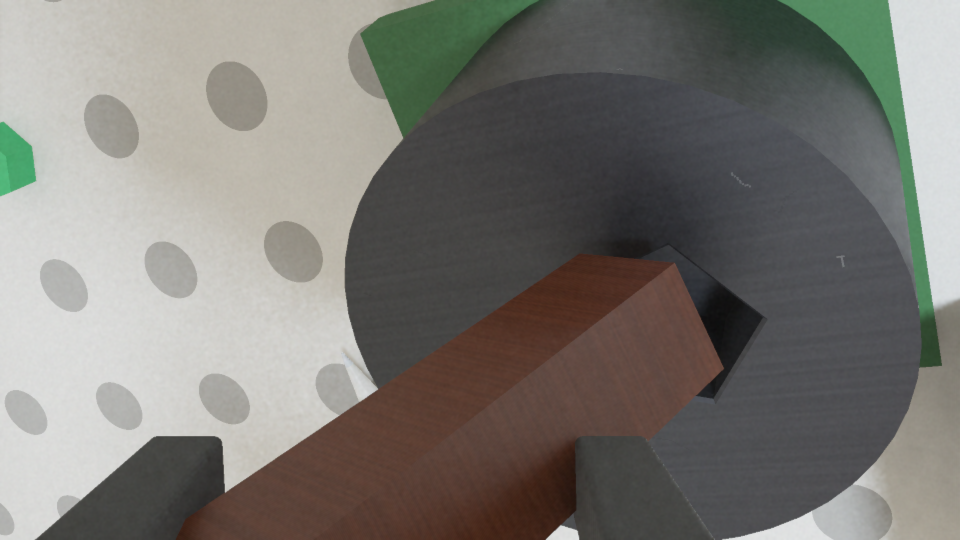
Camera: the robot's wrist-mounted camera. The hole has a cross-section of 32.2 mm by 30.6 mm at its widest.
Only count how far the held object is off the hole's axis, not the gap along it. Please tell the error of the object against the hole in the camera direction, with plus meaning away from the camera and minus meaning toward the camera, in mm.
-8.7 mm

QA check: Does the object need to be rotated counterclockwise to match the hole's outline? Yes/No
Yes

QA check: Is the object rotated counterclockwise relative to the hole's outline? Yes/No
No

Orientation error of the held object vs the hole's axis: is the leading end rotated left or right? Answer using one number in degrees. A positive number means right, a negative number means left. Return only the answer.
24

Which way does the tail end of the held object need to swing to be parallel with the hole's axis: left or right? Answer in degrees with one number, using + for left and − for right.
-24
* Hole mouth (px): [661, 330]
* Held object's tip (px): [638, 328]
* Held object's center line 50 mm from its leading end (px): [411, 513]
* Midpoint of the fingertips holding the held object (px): [399, 479]
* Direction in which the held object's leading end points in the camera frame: [0.66, -0.41, 0.63]
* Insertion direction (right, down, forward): [0.30, -0.54, 0.79]
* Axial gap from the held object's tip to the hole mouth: 12.2 mm
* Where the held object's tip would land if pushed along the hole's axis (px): [650, 284]
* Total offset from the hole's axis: 9.4 mm
